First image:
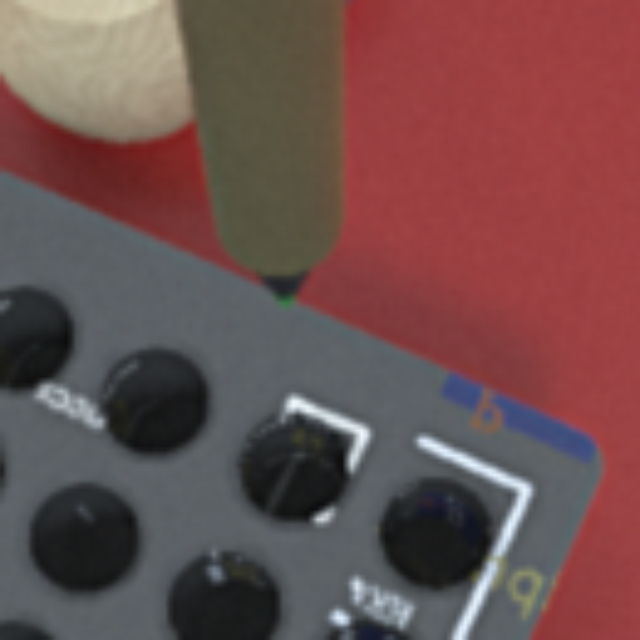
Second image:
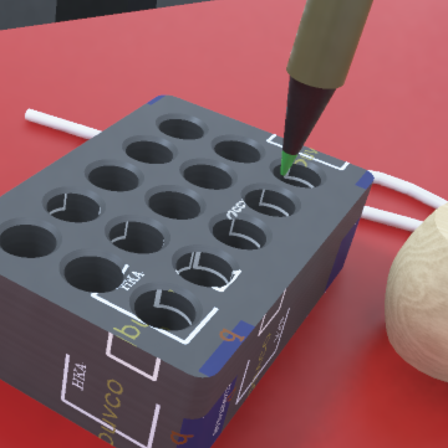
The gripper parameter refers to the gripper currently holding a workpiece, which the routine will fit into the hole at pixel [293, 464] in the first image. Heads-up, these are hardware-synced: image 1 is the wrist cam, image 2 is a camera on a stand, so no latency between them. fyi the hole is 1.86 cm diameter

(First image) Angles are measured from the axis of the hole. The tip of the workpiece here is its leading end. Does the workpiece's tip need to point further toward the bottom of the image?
No
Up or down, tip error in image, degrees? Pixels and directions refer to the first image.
Down 2.2°
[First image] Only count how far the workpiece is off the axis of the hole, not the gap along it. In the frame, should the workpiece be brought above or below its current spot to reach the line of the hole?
Below
